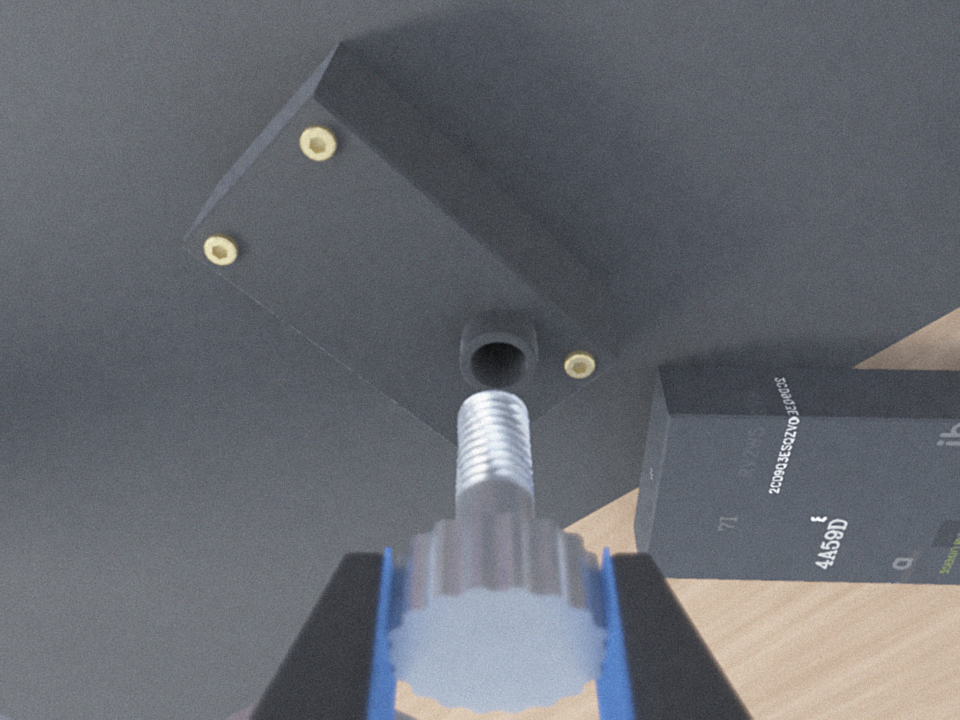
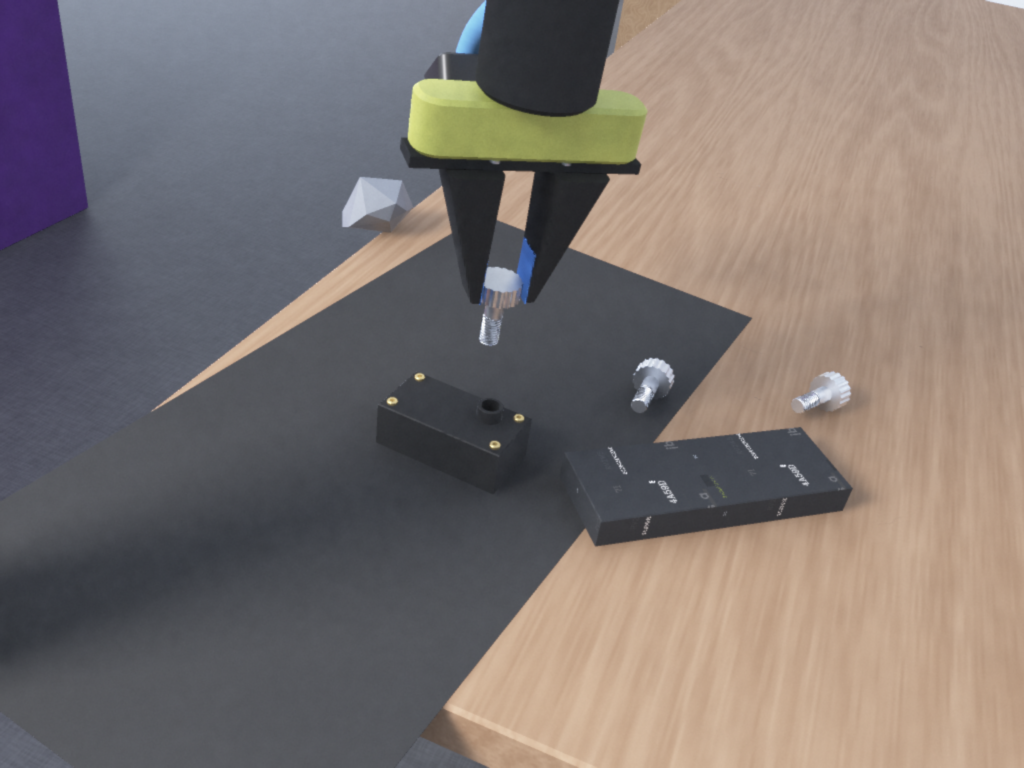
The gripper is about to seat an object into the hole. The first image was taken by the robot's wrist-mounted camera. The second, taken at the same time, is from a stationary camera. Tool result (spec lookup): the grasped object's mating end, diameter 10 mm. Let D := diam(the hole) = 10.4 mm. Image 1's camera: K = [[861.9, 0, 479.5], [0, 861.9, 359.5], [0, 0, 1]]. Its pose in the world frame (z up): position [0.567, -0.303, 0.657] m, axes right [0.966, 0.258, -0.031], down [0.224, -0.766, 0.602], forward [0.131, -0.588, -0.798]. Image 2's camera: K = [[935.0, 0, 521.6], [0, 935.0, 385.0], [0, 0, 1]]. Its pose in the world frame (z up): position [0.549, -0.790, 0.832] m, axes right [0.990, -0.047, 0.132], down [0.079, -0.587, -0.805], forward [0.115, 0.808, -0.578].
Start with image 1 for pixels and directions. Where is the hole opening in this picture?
(498, 365)

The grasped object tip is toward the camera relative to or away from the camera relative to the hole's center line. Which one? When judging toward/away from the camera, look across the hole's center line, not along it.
toward

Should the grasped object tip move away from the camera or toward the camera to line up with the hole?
away

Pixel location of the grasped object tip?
(493, 414)

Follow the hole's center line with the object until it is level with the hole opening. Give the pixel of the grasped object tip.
(496, 294)

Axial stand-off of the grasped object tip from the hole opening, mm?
31.2 mm

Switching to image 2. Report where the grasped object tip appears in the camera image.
(488, 340)

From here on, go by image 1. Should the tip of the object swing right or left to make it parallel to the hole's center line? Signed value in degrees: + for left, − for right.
-2

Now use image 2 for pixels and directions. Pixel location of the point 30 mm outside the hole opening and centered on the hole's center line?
(497, 359)

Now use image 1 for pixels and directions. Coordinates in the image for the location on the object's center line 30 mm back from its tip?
(496, 595)

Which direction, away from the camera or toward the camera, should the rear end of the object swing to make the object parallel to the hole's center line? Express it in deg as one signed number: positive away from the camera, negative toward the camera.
-2

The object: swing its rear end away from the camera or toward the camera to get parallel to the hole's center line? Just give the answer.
toward

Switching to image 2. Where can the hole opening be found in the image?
(490, 405)

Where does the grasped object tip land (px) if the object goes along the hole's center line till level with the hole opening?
(482, 388)

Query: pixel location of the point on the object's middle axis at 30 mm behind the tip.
(497, 292)

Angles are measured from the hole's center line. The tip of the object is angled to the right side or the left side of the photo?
It is angled to the left side.

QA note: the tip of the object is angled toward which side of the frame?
Left
